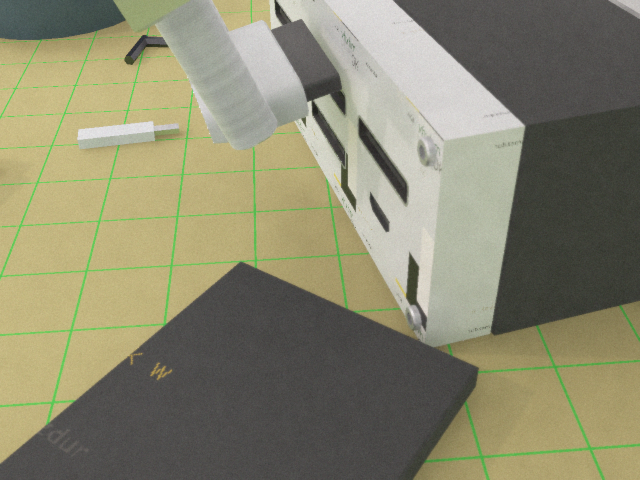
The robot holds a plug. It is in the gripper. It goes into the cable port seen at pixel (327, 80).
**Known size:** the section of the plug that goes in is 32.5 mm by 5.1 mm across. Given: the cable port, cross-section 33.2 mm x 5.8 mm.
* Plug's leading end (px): (321, 52)
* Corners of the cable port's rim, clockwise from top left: (310, 48), (345, 97), (345, 116), (310, 66)
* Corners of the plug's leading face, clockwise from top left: (301, 17), (339, 74), (343, 90), (304, 32)
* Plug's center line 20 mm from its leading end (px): (252, 77)
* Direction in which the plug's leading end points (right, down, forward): [0.93, -0.36, 0.09]
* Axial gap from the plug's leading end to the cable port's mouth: 2.6 mm
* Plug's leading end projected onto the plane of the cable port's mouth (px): (330, 51)
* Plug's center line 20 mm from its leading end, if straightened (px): (249, 62)
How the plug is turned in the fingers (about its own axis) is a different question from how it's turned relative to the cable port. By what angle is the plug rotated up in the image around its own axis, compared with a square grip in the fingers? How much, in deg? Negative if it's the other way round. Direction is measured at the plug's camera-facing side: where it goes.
-6
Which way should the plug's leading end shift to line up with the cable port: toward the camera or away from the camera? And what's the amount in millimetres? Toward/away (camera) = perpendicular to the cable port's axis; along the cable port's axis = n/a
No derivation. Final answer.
7.4 mm away
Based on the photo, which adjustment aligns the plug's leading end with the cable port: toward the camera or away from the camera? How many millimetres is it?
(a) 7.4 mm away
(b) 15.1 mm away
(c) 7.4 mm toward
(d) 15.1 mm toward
a
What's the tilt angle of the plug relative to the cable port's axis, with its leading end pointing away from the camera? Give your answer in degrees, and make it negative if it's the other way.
-5
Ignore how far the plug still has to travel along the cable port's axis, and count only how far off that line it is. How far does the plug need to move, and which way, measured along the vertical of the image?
7.8 mm toward the bottom
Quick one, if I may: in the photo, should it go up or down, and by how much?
Down, 7.8 mm
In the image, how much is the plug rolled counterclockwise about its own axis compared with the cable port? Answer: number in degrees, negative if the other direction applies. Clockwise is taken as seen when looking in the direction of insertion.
-6
